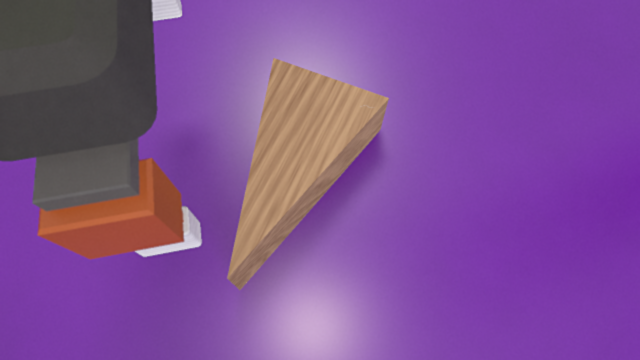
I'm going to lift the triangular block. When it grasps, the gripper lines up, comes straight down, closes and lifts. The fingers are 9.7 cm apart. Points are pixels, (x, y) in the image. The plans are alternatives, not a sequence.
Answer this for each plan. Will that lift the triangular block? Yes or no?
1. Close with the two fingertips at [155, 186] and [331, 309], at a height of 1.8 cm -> Yes
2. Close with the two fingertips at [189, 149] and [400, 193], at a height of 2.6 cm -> Yes
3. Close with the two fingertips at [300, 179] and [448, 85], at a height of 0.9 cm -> No
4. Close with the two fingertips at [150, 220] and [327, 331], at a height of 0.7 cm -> Yes
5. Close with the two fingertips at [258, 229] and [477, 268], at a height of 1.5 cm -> No
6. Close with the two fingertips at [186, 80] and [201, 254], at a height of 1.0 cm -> No
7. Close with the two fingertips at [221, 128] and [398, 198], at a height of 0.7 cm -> Yes
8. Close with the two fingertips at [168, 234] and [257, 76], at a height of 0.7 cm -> No
